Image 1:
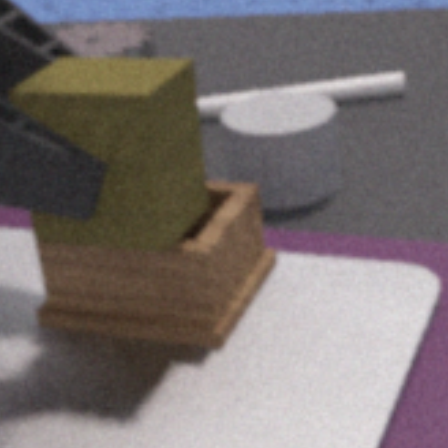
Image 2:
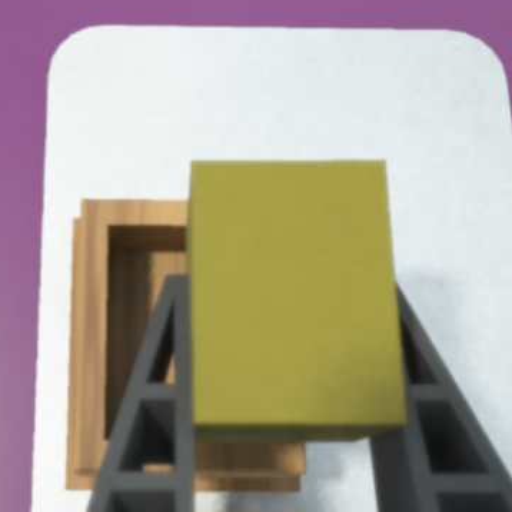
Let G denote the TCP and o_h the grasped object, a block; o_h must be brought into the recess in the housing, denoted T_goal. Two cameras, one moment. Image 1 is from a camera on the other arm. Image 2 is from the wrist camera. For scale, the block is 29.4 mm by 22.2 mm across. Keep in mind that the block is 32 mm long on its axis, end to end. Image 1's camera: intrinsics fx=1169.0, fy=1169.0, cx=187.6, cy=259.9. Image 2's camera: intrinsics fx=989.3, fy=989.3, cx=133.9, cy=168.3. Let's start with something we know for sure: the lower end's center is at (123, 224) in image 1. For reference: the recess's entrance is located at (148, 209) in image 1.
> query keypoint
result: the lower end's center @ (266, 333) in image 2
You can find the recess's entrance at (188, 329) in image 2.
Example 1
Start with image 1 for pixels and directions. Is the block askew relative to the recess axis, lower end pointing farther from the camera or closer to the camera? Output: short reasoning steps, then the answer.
If it were straight, the block would be seen about 64° from end-on
It's seen about 67° from end-on
Its back end leans 67 - 64 = 3° farther from the camera, so its lower end points closer to the camera
=> Closer
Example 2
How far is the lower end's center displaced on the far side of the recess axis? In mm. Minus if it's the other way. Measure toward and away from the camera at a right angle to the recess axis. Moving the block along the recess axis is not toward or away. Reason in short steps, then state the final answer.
Lower end at (123, 224), recess at (148, 209)
Gap along the axis ≈ 1.9 mm
Pushed straight in, it lands at (124, 232)
Its miss has a component of 19.0 px closer to the camera
Scale that way ≈ 2.09 px/mm
Offset = 19.0 / 2.09 = 9.1 mm
=> -9.1
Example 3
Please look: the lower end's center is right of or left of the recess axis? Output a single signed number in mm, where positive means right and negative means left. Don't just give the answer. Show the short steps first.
Lower end at (123, 224), recess at (148, 209)
Gap along the axis ≈ 1.9 mm
Pushed straight in, it lands at (124, 232)
Its miss has a component of 27.5 px left
Scale that way ≈ 4.77 px/mm
Offset = 27.5 / 4.77 = 5.8 mm
=> -5.8
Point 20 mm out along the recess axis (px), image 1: (136, 122)
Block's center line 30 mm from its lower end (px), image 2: (291, 289)
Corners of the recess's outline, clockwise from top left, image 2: (107, 224), (267, 225), (276, 442), (103, 440)
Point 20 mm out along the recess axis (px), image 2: (199, 300)
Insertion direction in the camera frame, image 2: [-0.01, 0.33, 0.94]
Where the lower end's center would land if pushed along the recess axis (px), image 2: (264, 335)
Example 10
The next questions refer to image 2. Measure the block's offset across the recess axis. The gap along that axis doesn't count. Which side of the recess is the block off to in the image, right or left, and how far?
Right, 10.8 mm
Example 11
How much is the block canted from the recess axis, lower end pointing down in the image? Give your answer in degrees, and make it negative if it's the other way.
-1
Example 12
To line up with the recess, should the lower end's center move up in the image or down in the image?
Up
